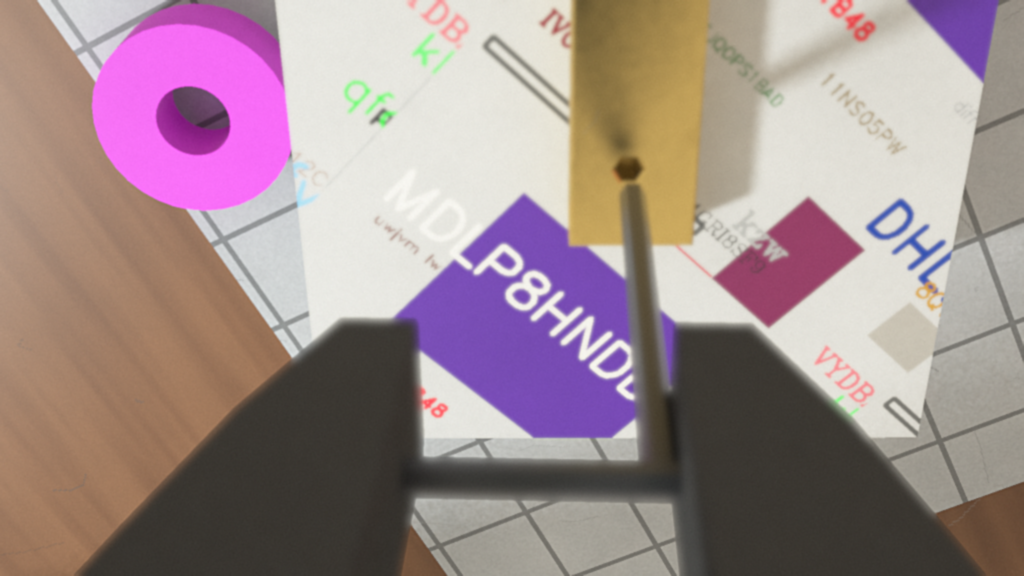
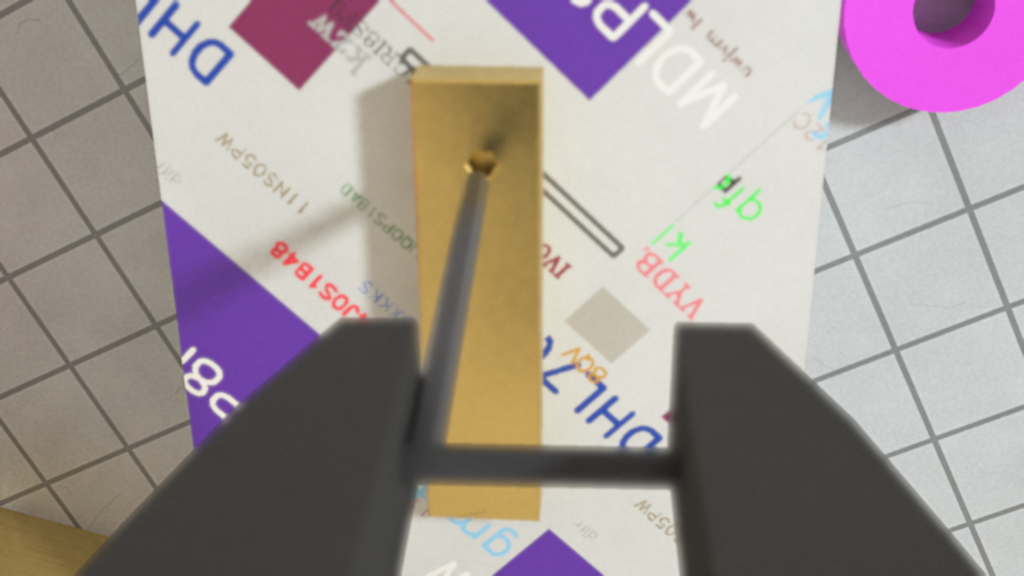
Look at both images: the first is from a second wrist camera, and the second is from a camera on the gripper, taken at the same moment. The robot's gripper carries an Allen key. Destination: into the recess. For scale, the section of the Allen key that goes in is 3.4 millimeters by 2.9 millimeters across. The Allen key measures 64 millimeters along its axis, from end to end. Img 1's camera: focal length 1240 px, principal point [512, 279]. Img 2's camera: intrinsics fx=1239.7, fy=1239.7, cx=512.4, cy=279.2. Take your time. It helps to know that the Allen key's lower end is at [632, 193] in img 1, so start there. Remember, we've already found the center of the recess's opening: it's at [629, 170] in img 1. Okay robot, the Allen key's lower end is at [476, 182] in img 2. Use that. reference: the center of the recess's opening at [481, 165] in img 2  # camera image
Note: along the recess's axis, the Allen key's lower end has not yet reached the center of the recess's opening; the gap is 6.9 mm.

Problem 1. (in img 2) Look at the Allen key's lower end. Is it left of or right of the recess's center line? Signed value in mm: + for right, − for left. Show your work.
Tip at [476, 182], recess at [481, 165]
Gap along the axis ≈ 6.9 mm
Pushed straight in, it lands at [482, 165]
Its miss has a component of 0.1 px right
Scale that way ≈ 7.53 px/mm
Offset = 0.1 / 7.53 = 0.0 mm
=> 0.0
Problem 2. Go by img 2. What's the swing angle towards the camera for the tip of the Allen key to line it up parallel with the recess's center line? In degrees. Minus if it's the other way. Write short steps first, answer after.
If it were straight, the Allen key would be seen about 20° from end-on
It's seen about 23° from end-on
Its back end leans 23 - 20 = 3° away from the camera, so its tip points towards the camera
=> -3
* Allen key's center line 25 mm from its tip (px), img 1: [641, 282]
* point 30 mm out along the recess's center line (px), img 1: [647, 283]
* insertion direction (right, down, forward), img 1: [0.01, -0.50, 0.87]
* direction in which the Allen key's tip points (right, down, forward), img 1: [0.05, -0.45, 0.89]
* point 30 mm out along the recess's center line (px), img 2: [453, 251]
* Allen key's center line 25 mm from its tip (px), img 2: [459, 268]
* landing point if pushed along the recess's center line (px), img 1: [628, 171]
